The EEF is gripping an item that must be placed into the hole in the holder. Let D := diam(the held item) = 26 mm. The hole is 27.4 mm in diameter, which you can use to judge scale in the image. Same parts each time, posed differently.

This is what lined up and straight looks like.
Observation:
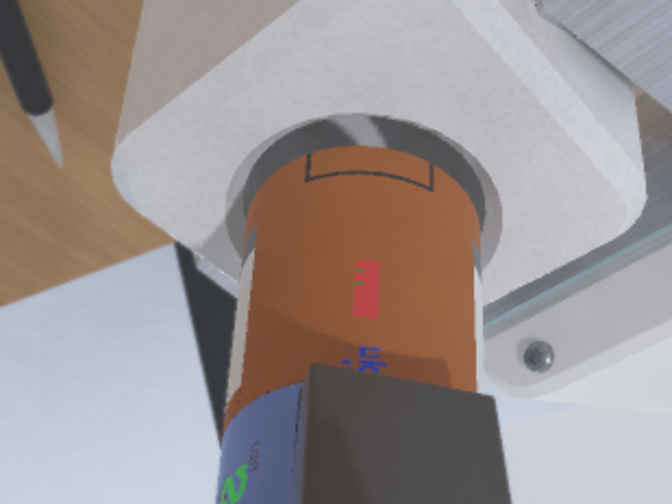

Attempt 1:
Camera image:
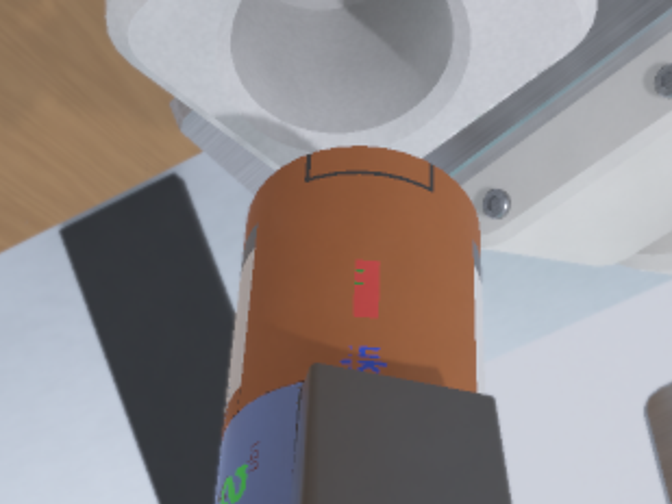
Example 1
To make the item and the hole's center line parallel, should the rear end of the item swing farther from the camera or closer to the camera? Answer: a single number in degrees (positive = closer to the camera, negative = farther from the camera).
-2

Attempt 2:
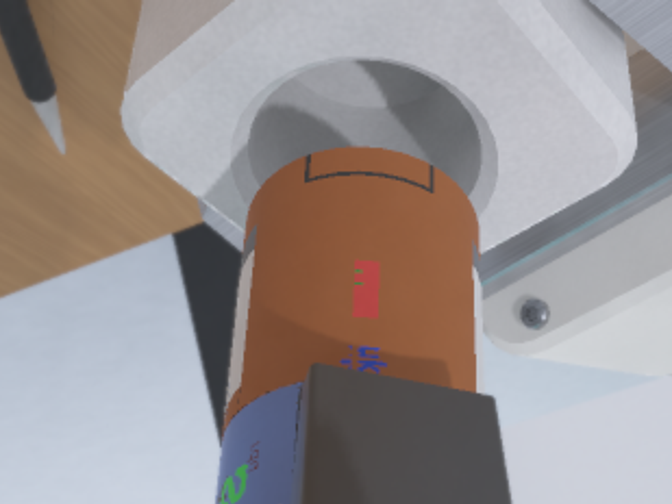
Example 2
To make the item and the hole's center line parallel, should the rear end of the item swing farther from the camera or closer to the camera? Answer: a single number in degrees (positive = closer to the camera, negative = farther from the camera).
0

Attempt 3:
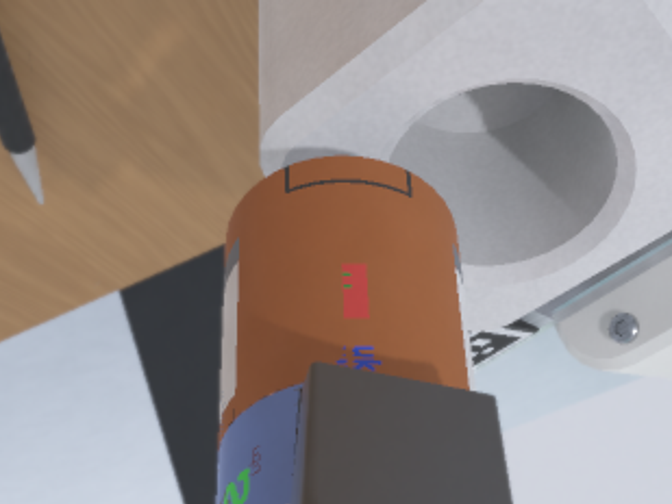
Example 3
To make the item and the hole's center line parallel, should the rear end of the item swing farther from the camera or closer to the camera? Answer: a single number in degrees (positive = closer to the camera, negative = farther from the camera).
-1

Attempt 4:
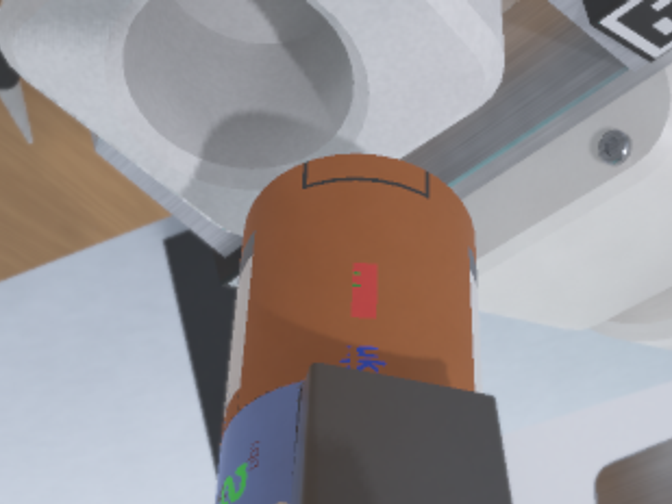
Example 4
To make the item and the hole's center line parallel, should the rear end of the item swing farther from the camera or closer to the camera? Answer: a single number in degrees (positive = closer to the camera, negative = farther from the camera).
-1

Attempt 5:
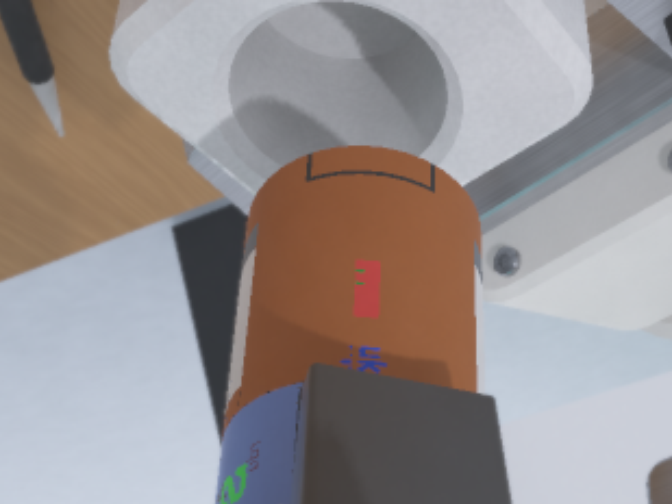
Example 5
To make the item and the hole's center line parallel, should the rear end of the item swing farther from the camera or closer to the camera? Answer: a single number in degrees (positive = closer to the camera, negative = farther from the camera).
0
